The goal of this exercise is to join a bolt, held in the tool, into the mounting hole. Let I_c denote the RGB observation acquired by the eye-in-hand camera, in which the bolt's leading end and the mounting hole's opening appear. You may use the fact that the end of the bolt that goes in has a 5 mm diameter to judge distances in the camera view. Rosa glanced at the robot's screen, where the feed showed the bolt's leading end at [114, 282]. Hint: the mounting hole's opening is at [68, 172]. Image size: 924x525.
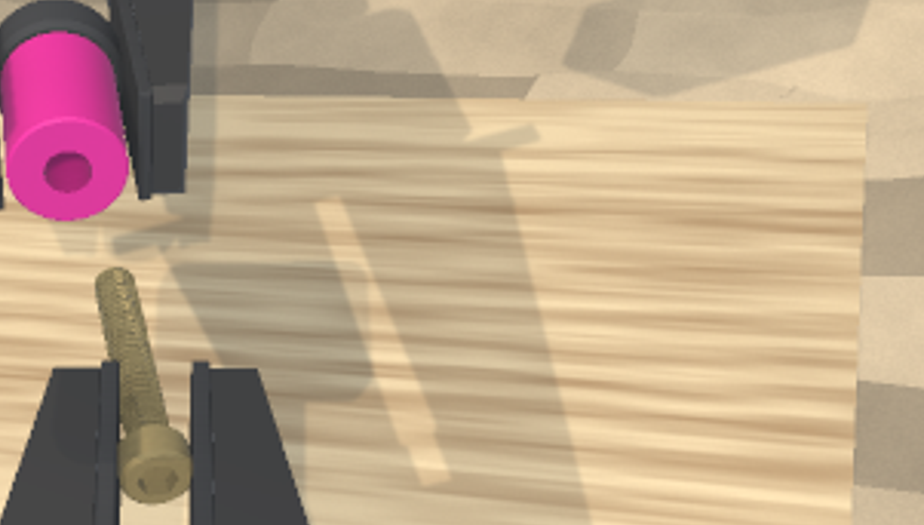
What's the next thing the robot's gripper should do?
Tilt the bolt's back end 3 degrees left and 2 degrees farther from the camera, pivoting on its leading end. Shift the bolt 4.0 mm left and 4.0 mm farther from the camera. Then guide it straight in.
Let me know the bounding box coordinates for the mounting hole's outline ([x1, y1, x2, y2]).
[43, 151, 92, 192]
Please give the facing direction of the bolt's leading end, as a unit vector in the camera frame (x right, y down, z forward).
[-0.16, -0.68, 0.71]
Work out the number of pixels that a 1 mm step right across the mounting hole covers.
7.5
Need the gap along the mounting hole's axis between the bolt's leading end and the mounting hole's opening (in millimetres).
29.3
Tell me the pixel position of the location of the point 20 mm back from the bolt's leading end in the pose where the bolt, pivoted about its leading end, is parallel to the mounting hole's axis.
[130, 397]
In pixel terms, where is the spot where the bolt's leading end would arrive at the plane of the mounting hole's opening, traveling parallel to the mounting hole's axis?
[94, 143]
